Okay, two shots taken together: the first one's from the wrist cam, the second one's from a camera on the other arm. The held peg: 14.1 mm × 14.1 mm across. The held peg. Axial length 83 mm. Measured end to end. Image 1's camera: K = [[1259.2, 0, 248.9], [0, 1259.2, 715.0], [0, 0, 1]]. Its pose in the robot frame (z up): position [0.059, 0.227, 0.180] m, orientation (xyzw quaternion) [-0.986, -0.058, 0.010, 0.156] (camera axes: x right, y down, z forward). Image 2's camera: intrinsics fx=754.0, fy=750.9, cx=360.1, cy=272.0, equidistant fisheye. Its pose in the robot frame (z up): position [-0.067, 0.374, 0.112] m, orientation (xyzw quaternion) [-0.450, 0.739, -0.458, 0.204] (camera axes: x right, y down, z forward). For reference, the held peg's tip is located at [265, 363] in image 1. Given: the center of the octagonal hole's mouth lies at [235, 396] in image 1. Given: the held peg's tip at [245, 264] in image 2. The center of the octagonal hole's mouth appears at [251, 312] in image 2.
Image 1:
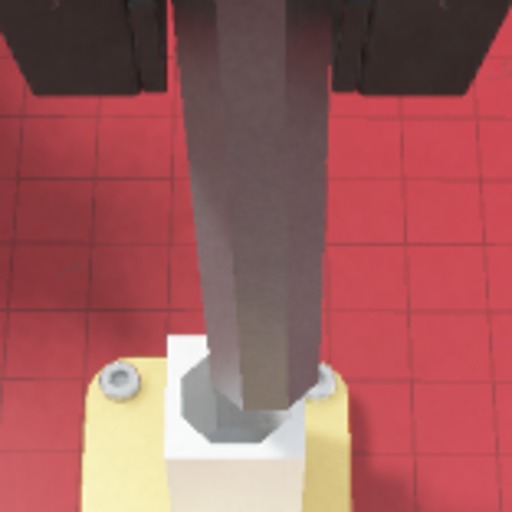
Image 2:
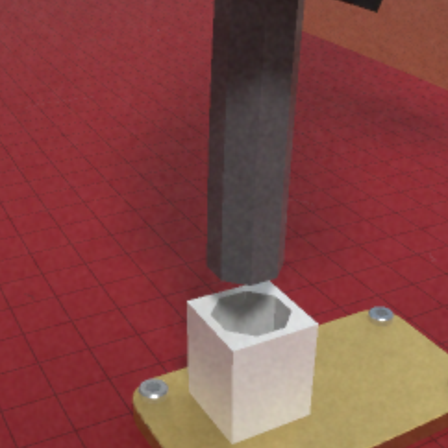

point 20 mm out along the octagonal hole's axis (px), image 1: [233, 306]
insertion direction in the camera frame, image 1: [0.00, 0.31, 0.95]
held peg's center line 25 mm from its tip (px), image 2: [250, 146]
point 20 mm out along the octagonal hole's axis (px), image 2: [255, 222]
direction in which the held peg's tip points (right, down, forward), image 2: [-0.11, 0.84, 0.53]
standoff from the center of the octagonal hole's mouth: 8.8 mm
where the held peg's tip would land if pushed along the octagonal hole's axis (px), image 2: [244, 302]
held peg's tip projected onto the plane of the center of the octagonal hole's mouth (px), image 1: [264, 400]

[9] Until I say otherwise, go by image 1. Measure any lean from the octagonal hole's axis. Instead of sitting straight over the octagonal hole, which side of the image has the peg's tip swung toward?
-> Right

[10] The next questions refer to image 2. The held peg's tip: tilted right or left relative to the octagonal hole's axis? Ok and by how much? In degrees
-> 0.1° right
